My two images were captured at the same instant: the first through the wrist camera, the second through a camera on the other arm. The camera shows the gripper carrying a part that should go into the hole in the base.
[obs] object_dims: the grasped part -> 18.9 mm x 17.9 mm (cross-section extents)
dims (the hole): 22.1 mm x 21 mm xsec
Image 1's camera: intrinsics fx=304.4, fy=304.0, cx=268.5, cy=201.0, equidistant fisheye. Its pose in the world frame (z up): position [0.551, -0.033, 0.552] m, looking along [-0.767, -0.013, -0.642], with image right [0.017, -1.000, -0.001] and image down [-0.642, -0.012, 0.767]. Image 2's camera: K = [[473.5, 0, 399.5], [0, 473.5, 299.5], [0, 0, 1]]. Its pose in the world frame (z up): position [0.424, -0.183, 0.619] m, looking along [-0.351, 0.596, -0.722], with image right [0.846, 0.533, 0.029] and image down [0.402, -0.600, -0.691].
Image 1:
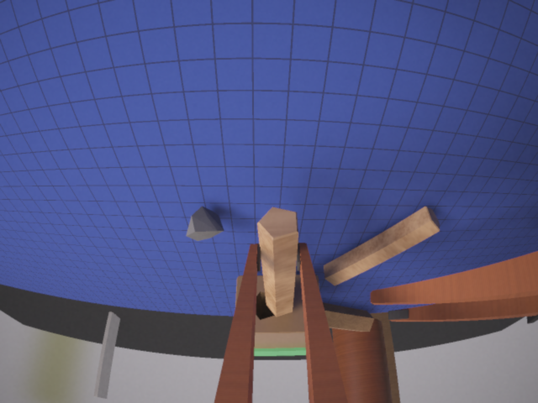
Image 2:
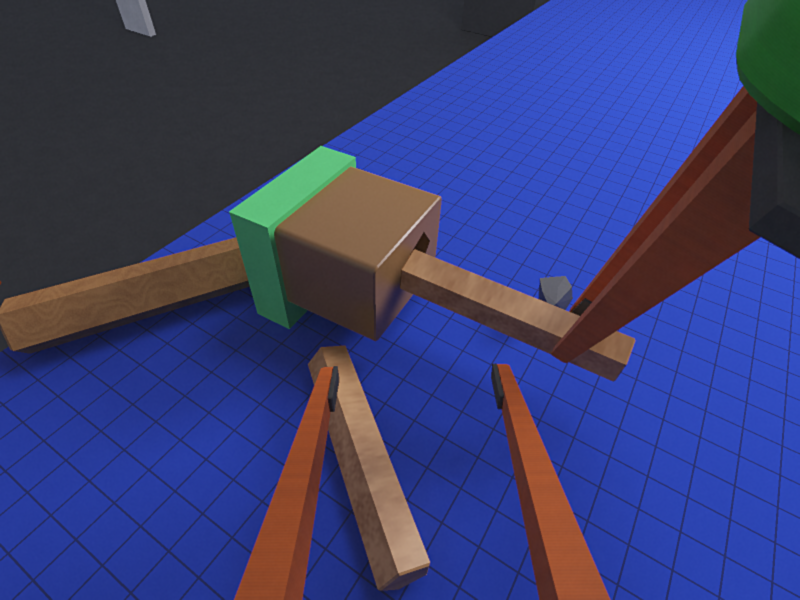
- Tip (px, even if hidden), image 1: (280, 304)
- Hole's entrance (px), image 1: (265, 305)
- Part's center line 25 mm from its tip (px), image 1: (280, 290)
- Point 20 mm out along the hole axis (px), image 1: (263, 294)
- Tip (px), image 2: (408, 268)
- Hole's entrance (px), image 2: (418, 254)
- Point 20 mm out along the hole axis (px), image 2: (458, 269)
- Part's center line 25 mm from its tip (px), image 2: (459, 289)
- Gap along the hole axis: 0.4 mm
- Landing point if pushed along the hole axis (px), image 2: (407, 268)
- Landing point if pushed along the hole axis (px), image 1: (280, 305)

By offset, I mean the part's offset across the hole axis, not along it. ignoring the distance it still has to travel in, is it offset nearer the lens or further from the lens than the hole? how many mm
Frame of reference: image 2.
nearer the lens, 7.6 mm

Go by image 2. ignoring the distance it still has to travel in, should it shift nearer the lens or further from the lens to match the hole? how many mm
further from the lens, 7.6 mm

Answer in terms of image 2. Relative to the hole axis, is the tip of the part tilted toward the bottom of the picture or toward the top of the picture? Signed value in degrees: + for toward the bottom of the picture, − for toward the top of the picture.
-1

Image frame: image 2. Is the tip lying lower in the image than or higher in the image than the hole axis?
Lower

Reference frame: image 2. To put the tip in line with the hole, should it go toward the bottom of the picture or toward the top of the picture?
Up

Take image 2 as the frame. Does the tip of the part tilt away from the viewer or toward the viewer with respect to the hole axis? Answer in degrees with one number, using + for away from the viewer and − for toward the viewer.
-1

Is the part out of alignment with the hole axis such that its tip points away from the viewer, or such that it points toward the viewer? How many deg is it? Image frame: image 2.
1° toward

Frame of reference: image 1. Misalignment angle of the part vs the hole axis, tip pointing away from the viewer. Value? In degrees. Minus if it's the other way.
-2

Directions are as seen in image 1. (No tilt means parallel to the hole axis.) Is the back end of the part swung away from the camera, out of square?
Yes
